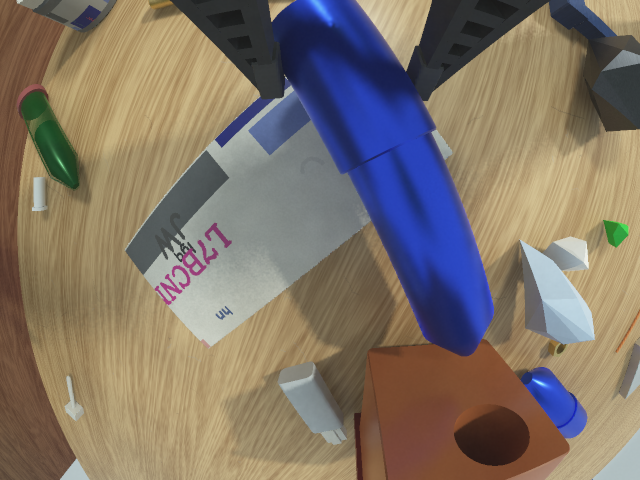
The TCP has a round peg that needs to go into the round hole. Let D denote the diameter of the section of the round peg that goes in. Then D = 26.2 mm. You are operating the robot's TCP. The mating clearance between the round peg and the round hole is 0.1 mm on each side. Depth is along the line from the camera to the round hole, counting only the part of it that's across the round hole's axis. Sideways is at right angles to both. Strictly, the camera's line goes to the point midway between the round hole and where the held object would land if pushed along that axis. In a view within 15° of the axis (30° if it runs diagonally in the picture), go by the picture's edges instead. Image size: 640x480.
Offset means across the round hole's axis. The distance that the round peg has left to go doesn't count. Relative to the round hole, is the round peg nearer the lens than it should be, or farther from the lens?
Farther
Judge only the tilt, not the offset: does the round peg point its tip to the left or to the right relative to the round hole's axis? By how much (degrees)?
20° right
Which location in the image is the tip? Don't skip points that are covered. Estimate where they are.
(466, 349)
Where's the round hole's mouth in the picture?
(492, 432)
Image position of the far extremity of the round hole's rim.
(501, 405)
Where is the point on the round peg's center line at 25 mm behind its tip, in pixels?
(450, 295)
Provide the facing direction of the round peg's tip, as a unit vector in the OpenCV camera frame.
[0.47, 0.87, 0.17]
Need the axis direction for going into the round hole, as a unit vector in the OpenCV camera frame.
[0.01, 0.98, 0.21]
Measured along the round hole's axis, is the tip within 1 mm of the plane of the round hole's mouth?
no
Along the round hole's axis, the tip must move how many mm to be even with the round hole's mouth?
13 mm
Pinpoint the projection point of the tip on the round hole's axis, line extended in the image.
(507, 404)
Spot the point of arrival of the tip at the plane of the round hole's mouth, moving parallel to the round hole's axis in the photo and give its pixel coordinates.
(459, 375)
